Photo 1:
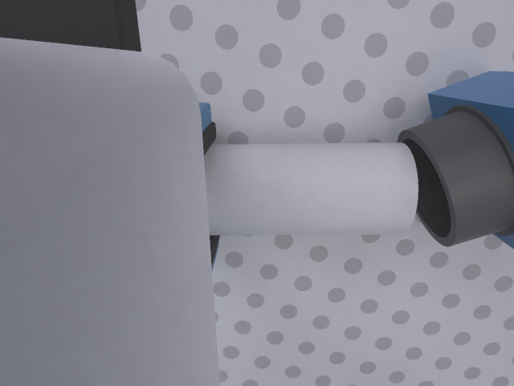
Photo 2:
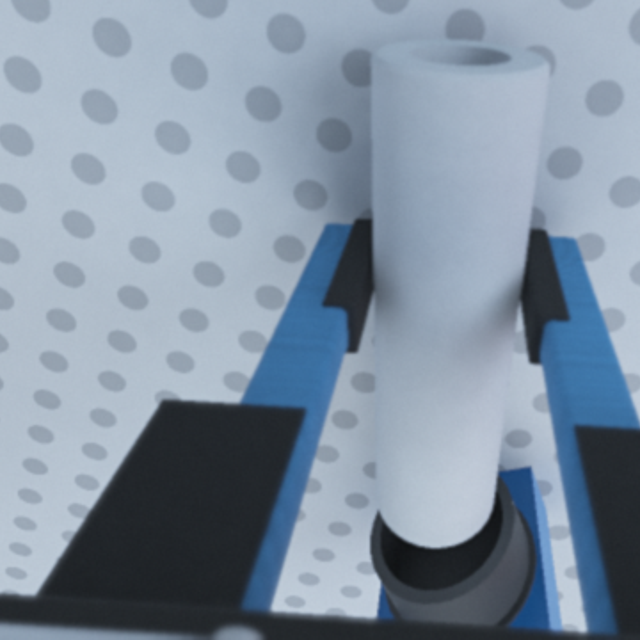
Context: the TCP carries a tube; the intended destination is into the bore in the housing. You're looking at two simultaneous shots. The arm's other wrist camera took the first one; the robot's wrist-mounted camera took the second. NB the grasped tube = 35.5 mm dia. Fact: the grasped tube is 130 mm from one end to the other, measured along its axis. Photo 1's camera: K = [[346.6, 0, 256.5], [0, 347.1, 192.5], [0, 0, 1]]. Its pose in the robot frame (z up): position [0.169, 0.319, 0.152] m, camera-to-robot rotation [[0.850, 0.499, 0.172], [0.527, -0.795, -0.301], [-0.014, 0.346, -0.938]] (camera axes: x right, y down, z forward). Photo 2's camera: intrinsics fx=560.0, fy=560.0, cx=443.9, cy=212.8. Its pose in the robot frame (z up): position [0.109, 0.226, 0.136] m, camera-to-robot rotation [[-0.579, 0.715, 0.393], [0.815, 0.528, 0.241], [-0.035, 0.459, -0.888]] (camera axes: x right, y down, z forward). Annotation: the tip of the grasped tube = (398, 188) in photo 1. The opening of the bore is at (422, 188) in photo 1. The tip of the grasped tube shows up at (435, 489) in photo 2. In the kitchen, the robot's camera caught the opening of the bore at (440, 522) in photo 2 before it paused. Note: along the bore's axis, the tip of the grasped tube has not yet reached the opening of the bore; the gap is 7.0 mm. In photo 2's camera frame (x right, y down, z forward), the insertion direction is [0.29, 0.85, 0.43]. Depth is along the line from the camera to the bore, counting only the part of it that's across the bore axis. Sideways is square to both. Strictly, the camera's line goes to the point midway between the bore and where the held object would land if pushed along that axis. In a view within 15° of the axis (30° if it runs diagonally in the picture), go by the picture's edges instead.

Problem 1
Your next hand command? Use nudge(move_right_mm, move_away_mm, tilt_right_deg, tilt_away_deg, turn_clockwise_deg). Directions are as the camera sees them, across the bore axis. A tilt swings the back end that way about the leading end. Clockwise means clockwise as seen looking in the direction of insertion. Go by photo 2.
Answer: nudge(-2.6, -5.2, -18, 8, 0)
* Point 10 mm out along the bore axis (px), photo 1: (396, 196)
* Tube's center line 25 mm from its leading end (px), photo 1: (333, 189)
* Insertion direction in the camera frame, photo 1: [0.94, -0.33, -0.13]
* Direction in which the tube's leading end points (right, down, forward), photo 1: [1.00, -0.01, -0.03]
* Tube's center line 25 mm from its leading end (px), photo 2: (438, 431)
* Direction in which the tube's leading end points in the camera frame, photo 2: [-0.05, 0.89, 0.45]
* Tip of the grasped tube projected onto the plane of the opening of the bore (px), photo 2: (442, 504)
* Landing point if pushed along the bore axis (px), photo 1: (416, 182)
